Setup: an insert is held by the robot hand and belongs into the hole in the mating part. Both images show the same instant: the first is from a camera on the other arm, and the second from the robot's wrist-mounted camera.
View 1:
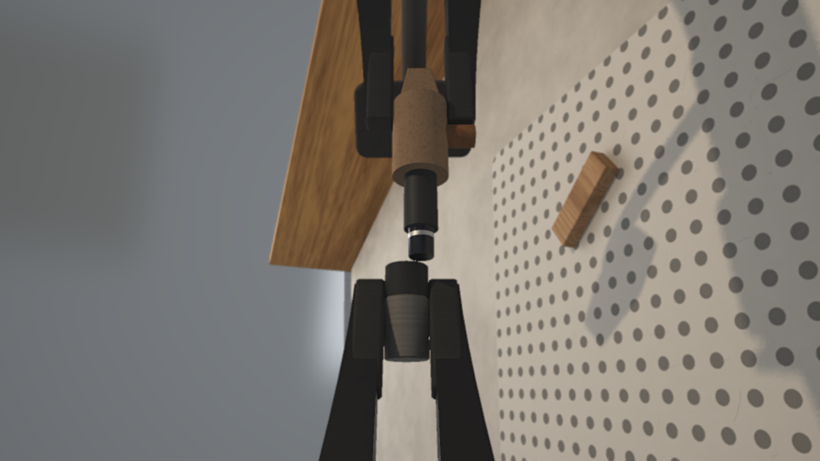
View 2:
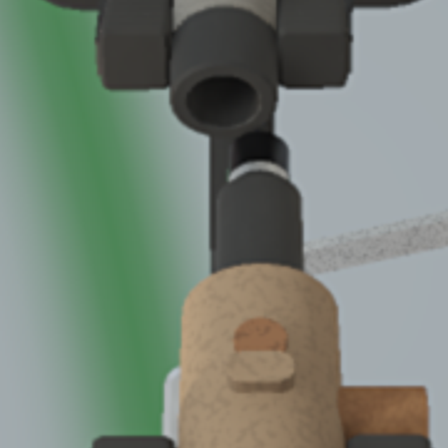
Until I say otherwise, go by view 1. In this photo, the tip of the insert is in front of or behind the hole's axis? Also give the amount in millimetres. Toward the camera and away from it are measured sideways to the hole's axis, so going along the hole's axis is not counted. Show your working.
View 1: leading end at [421, 257], hole at [406, 266]
View 2: leading end at [259, 152], hole at [223, 102]
Let g be the gap along the axis, d the offset away from view 1's camera, and s the offset to the right in view 1
s ≈ 3.8 mm
In view 1 it looks 2.2 mm out along the axis: 0.96 g - 0.27 d = 2.2
In view 2 it looks 5.2 mm out along the axis: 0.71 g - 0.71 d - 0.01 s = 5.2
Solving: g = 0.3 mm, d = -7.1 mm
Final answer: in front, 7.1 mm
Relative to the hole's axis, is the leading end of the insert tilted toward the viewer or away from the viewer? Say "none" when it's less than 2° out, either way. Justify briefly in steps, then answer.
Leading end at [421, 257]
50 mm back along its center line: [419, 92]
If it were straight, that would be at [419, 87]
The difference has a component of 4.8 px away from the viewer
At about 2.06 px/mm, that's 4.8 / 2.06 = 2.3 mm
Its back end leans asin(2.3 / 50) = 3° that way, so its leading end points toward the viewer
Final answer: toward
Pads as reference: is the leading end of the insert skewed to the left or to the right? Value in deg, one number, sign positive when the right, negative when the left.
0
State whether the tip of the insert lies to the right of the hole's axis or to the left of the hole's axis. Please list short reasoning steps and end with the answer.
Leading end at [421, 257], hole at [406, 266]
Gap along the axis ≈ 0.3 mm
Pushed straight in, it lands at [421, 258]
Its miss has a component of 14.7 px to the right
Scale that way ≈ 3.9 px/mm
Offset = 14.7 / 3.9 = 3.8 mm
Final answer: right
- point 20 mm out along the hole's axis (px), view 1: [406, 196]
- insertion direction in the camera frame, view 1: [0.00, 0.94, -0.35]
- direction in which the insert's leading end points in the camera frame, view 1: [0.00, 0.92, -0.39]
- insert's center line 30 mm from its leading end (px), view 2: [260, 375]
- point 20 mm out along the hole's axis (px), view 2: [221, 252]
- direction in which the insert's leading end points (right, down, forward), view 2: [0.00, -0.75, 0.67]
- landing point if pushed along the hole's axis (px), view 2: [259, 150]
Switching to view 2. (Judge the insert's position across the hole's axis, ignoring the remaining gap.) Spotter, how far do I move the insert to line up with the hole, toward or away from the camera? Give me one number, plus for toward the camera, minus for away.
+7.1 mm
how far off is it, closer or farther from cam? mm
farther, 7.1 mm
